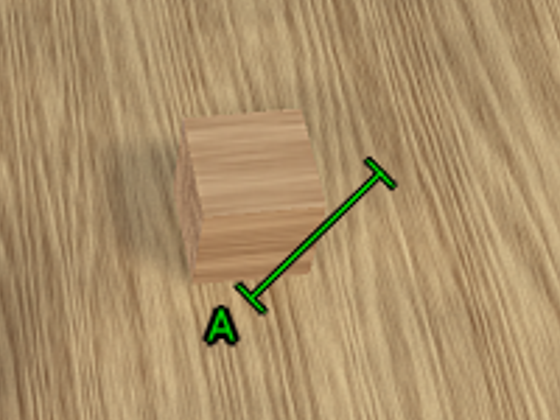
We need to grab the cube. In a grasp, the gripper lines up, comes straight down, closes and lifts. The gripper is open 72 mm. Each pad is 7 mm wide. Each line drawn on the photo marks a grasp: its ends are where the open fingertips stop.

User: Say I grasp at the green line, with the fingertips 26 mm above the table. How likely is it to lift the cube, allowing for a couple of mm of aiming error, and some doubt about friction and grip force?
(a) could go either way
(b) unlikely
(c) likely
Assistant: b
